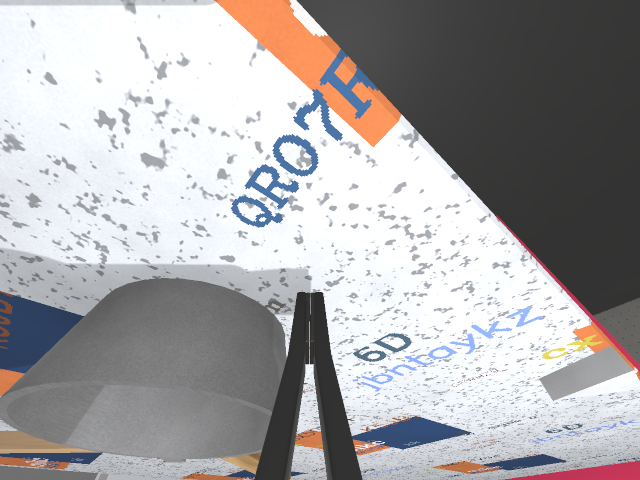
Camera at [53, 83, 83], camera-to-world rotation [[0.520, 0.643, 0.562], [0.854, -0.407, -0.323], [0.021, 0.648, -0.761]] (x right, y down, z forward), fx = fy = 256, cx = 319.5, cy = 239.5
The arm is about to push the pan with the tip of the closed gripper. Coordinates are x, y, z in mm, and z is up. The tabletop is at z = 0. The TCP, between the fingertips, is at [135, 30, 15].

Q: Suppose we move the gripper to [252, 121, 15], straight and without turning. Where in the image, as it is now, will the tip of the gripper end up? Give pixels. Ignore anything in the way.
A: [546, 354]

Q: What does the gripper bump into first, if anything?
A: Nothing

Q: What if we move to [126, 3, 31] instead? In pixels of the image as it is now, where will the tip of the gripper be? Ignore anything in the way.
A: [241, 350]

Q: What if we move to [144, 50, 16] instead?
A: [359, 303]
